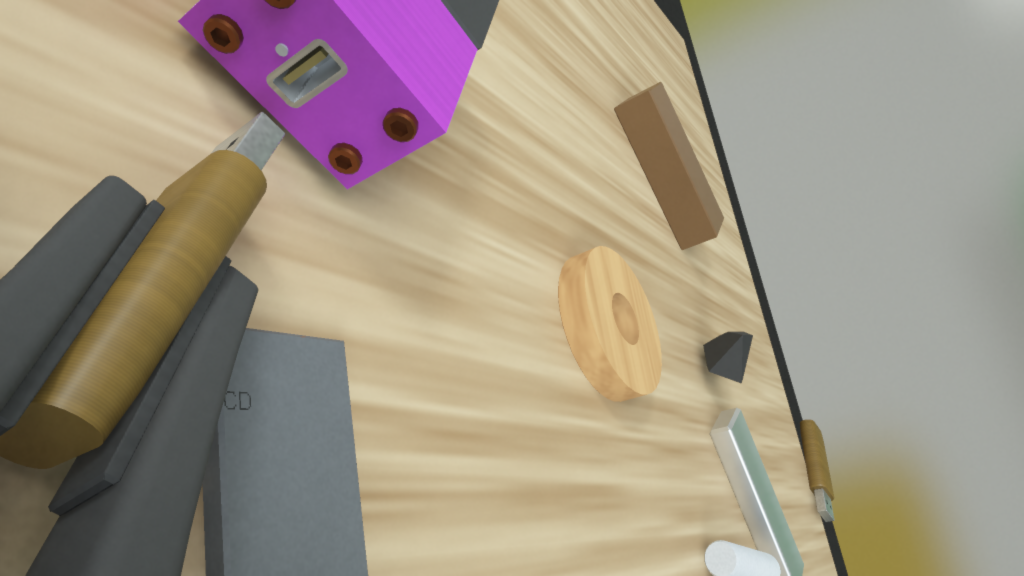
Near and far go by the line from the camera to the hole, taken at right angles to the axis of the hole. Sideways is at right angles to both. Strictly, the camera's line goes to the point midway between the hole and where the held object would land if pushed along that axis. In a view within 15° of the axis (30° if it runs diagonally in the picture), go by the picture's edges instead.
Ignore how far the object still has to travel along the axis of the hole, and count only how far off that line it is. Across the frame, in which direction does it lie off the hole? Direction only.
left
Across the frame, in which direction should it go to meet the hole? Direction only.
right
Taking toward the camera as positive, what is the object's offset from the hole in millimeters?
-3 mm
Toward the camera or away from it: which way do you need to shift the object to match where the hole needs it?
Toward
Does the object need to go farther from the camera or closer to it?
Closer to the camera, by 3 mm.
